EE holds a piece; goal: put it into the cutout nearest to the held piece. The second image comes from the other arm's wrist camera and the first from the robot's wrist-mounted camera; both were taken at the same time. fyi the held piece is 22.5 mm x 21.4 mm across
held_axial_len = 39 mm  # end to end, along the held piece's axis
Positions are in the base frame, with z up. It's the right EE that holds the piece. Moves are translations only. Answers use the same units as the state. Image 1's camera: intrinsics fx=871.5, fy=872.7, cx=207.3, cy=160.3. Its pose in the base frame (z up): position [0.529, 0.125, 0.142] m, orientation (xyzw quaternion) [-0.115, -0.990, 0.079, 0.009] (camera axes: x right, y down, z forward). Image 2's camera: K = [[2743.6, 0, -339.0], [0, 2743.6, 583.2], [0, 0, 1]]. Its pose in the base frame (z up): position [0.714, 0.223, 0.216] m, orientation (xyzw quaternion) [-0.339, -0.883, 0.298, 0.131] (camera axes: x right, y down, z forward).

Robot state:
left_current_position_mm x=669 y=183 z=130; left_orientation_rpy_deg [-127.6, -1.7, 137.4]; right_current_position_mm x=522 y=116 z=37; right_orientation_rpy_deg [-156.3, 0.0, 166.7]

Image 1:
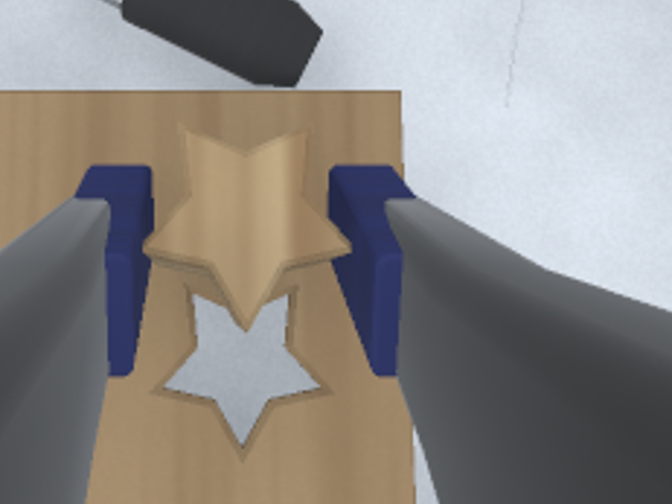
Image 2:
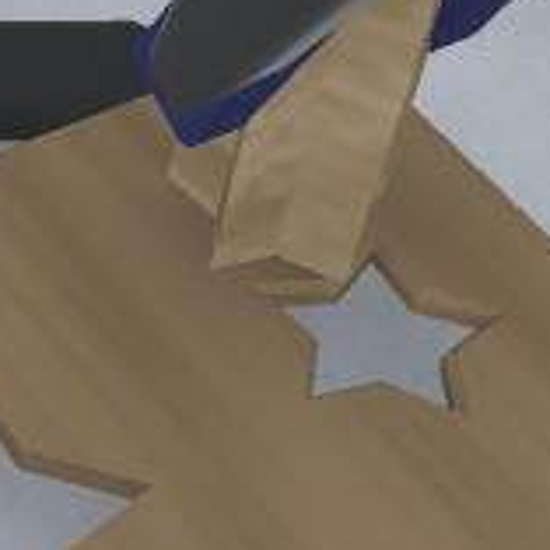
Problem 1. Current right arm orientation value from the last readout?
[-156.3, 0.0, 166.7]

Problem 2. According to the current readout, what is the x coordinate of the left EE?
669

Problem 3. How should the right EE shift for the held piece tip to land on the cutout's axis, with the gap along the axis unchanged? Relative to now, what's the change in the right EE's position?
x=3 y=17 z=0

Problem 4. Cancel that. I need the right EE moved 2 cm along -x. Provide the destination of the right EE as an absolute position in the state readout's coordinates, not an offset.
x=502 y=116 z=37
